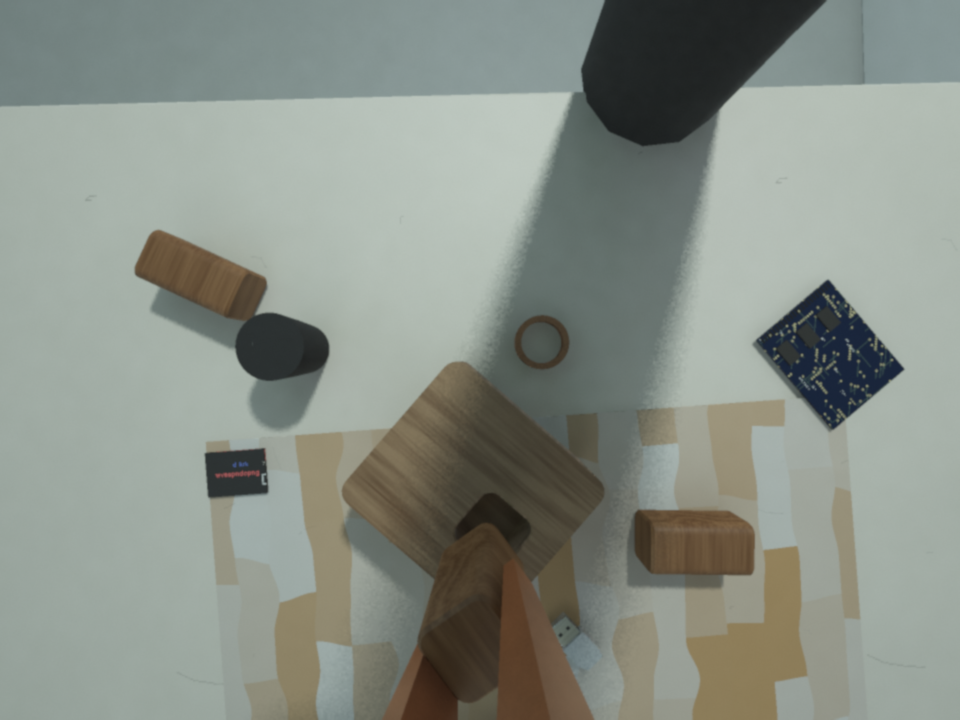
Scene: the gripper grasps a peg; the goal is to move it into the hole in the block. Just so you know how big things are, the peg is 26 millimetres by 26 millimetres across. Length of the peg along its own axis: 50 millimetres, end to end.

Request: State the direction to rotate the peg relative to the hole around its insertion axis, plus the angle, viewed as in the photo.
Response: counterclockwise, 13°

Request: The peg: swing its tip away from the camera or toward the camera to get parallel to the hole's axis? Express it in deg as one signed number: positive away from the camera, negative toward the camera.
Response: 3

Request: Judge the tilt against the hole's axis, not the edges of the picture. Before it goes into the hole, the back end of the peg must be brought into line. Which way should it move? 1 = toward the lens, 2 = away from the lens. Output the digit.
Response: 1

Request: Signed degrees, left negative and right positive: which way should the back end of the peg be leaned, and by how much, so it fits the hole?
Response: +3°

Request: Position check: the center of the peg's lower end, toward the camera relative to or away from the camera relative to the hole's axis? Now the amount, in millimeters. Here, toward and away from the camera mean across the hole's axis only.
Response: 4.6 mm away

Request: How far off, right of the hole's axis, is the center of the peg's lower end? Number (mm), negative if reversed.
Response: -4.7

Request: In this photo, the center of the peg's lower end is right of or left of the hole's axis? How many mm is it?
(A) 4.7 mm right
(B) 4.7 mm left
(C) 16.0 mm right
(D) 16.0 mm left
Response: B

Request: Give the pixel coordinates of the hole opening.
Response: (492, 531)

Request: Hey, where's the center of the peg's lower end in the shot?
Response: (482, 561)

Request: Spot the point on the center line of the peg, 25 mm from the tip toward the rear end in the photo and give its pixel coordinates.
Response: (478, 599)

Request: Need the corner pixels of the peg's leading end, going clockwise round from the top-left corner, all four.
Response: (440, 554), (488, 520), (524, 569), (476, 602)

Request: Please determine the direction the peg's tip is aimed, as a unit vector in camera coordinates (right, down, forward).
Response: [0.06, -0.05, 1.00]

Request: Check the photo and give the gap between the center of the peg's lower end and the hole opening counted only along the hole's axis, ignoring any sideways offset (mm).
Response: 18.4

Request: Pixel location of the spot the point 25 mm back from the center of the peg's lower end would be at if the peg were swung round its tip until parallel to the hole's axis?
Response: (483, 595)

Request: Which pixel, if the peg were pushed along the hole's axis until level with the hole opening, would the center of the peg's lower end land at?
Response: (482, 542)
